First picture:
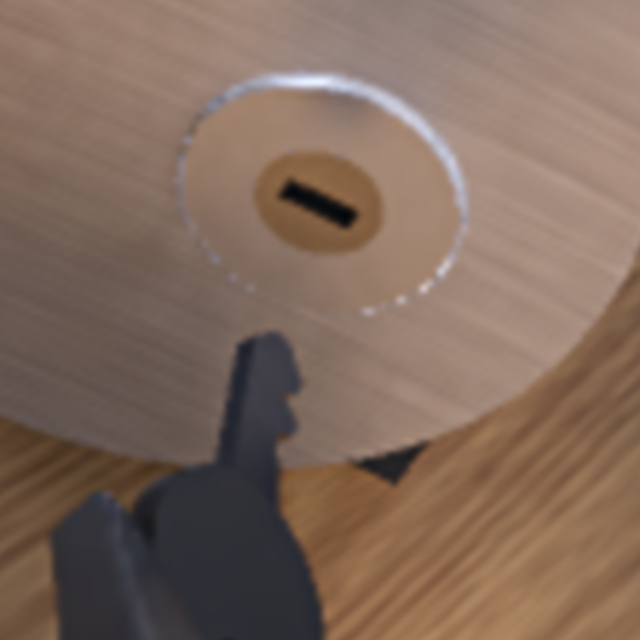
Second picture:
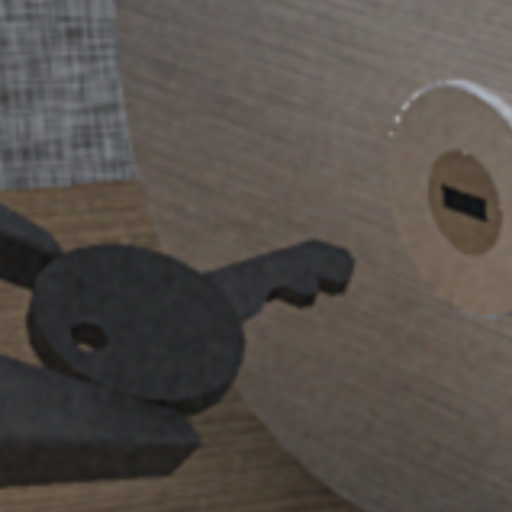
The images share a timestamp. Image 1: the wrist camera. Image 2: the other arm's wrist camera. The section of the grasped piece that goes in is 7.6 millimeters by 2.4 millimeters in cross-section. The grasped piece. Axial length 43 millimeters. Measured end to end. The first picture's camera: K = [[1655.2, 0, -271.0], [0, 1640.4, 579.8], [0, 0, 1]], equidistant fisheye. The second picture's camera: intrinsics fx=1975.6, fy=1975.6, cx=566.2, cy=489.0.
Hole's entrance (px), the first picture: (319, 203)
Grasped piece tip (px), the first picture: (274, 343)
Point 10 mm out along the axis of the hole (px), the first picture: (302, 265)
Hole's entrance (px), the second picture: (464, 203)
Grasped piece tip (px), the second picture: (347, 261)
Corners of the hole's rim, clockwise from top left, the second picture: (442, 183), (487, 199), (487, 222), (442, 206)
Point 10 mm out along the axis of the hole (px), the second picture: (404, 222)
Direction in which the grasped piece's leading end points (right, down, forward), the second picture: [0.64, -0.32, 0.70]
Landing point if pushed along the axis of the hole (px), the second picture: (464, 222)
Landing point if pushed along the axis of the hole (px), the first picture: (309, 219)

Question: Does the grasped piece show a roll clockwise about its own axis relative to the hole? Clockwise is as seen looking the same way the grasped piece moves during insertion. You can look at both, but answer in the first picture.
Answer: Yes

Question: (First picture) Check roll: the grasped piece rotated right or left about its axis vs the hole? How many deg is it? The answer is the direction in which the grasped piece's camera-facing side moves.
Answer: Right, 29.2 deg

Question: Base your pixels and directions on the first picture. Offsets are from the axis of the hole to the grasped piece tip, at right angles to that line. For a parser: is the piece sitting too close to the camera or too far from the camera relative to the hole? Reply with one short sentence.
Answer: It is too far from the camera.

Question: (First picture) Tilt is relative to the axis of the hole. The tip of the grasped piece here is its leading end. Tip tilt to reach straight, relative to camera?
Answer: 1.5° toward the camera.

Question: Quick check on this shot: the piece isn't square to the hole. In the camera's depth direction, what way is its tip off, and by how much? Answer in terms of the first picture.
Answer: Away from the camera, 1.5°

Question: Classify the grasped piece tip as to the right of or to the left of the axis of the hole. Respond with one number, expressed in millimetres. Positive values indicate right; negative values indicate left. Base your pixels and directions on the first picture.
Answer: -0.5

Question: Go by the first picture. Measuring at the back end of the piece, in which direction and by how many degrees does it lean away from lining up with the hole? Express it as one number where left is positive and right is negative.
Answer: -4.9°
